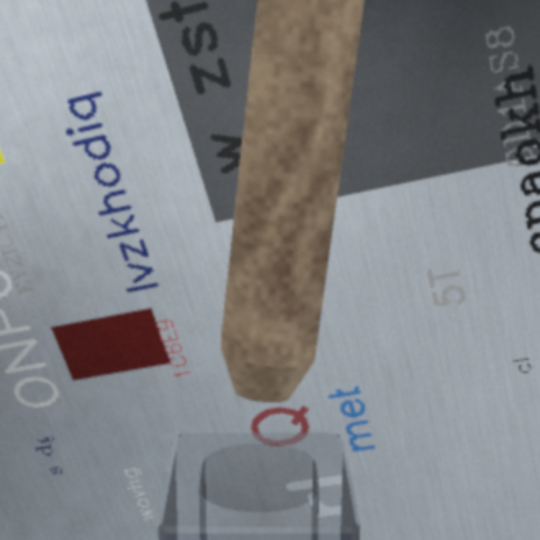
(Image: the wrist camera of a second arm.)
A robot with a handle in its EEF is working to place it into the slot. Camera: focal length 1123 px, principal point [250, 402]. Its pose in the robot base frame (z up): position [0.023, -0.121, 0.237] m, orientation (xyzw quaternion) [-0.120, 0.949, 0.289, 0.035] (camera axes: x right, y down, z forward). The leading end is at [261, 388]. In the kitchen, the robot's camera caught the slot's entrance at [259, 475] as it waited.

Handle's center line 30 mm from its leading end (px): [304, 40]
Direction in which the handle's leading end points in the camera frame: [-0.11, 0.95, 0.31]
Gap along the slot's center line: 6.5 mm
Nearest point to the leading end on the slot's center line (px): [259, 405]
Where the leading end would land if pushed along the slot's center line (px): [261, 455]
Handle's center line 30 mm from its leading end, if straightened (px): [262, 37]
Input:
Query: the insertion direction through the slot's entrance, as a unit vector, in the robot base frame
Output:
[-0.24, 0.95, 0.23]
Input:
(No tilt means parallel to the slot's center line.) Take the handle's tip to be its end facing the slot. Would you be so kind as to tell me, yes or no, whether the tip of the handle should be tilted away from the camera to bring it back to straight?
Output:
Yes
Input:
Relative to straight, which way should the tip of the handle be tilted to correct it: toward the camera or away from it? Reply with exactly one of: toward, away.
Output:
away
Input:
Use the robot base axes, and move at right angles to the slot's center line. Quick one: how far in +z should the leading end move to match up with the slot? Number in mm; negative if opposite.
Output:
4.3
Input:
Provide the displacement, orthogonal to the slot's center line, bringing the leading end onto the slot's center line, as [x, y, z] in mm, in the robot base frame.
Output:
[-0.1, -1.1, 4.3]
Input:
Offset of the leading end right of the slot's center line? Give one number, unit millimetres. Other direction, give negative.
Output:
0.2
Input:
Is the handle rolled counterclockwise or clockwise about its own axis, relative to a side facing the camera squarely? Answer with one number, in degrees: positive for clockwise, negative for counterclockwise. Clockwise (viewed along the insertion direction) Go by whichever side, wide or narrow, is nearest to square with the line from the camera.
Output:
-4
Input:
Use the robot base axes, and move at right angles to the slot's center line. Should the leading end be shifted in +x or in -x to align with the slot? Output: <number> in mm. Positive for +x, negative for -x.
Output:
-0.1
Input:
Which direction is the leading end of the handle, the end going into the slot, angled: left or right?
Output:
left
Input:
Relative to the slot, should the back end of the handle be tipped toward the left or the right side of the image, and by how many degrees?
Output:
Toward the left side, 7 degrees
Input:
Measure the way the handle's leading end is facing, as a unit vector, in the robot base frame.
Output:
[-0.13, 0.95, 0.27]
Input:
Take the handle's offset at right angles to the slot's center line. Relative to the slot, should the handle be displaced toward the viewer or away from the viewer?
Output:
Toward the viewer
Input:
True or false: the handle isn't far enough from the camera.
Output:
False
